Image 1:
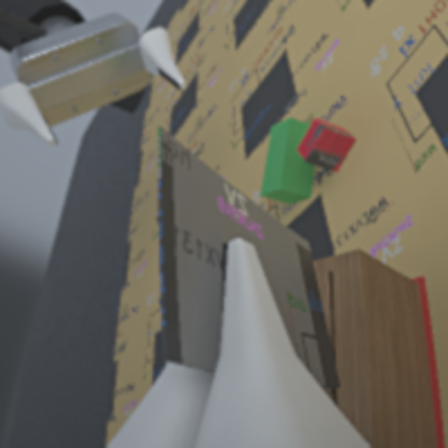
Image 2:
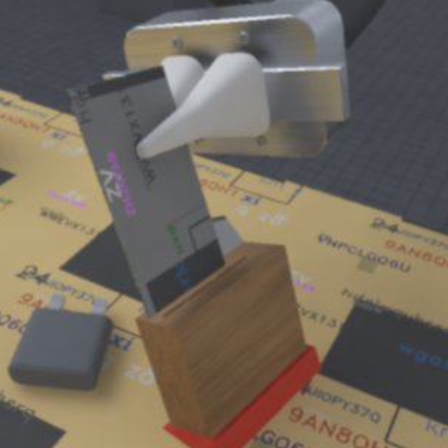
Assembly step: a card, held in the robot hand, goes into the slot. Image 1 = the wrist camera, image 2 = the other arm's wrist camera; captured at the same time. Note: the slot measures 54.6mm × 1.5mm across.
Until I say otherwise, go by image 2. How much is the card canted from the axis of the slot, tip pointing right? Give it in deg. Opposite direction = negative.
3
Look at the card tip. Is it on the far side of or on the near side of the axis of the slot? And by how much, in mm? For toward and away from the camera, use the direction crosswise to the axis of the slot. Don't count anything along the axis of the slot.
Near side, 8 mm
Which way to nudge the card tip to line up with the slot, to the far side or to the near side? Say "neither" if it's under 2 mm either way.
Far side
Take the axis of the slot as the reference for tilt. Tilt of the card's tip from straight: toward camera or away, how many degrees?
Toward, 9°
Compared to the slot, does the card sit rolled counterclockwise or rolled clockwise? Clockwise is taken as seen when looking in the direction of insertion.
Counterclockwise
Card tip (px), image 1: [323, 312]
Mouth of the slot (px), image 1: [332, 345]
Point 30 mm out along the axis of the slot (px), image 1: [278, 329]
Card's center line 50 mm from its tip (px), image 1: [248, 278]
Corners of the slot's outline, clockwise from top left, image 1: [327, 274], [331, 273], [336, 421], [331, 421]
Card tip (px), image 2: [190, 289]
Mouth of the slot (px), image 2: [207, 284]
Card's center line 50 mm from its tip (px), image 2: [150, 171]
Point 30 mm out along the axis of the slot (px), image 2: [189, 218]
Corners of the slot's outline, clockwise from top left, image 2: [164, 314], [244, 256], [247, 256], [166, 315]
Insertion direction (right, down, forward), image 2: [0.23, 0.86, 0.45]
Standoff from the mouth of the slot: 3 mm
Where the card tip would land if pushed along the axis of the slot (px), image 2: [192, 297]
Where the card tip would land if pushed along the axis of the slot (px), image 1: [328, 314]
